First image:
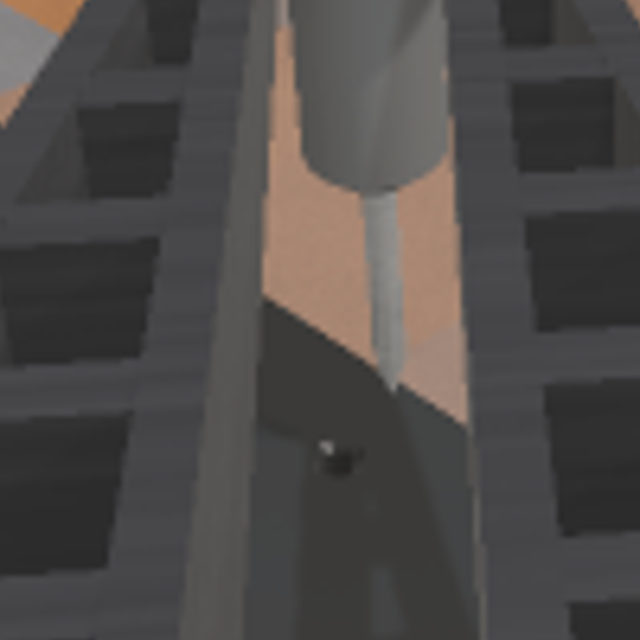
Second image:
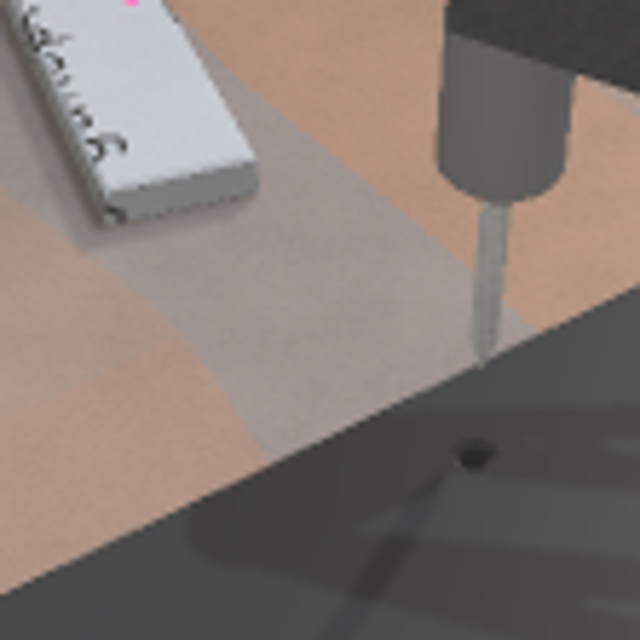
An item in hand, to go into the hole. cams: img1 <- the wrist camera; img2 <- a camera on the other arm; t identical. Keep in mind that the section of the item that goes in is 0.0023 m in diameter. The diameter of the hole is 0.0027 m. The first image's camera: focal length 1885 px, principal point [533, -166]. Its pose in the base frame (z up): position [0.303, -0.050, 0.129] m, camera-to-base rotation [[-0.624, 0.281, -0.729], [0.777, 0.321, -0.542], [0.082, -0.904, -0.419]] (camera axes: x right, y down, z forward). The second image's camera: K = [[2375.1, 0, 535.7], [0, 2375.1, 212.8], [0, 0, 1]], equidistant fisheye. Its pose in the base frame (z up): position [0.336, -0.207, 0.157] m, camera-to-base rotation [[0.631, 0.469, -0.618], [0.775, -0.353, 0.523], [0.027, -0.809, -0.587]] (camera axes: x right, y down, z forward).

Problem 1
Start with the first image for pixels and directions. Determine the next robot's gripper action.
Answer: Tilt the item's upper end 6° to the right and 4° away from the viewer, pivoting on its lower end. Shift the item 3.4 mm to the left. Then push it straight in.
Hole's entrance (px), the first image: [339, 457]
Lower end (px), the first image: [392, 390]
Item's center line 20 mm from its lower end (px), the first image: [376, 165]
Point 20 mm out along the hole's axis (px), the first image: [351, 227]
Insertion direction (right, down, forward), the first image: [-0.08, 0.90, 0.42]
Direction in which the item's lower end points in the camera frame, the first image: [0.01, 0.87, 0.49]
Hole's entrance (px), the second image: [474, 453]
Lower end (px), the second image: [481, 367]
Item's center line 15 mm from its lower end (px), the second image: [494, 227]
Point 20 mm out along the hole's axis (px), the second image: [477, 252]
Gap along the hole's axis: 6.1 mm
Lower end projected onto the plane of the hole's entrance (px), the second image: [480, 425]
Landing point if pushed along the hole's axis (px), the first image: [388, 457]
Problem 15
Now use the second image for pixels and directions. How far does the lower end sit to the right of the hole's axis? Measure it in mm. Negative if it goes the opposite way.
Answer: 0.4
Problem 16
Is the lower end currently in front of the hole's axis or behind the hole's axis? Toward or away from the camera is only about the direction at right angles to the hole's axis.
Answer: Behind
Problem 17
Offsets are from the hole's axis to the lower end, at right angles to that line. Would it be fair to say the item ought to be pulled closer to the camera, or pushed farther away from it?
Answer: pulled
